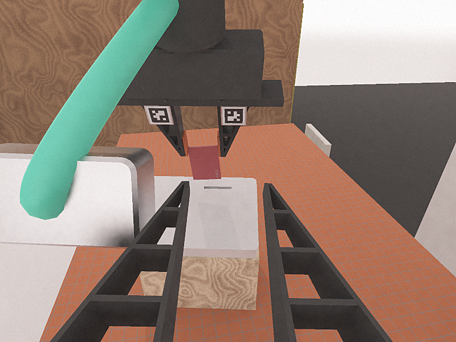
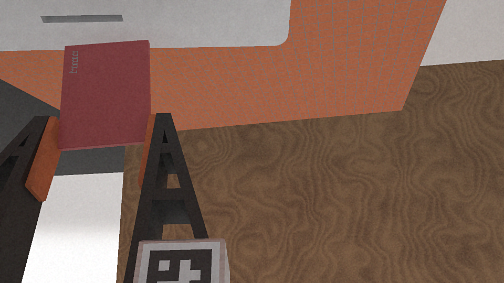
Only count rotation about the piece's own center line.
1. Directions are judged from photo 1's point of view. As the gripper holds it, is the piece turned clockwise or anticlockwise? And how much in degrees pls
clockwise, 0.7°

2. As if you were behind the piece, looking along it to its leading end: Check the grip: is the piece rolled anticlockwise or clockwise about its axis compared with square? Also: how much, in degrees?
clockwise, 0.7°
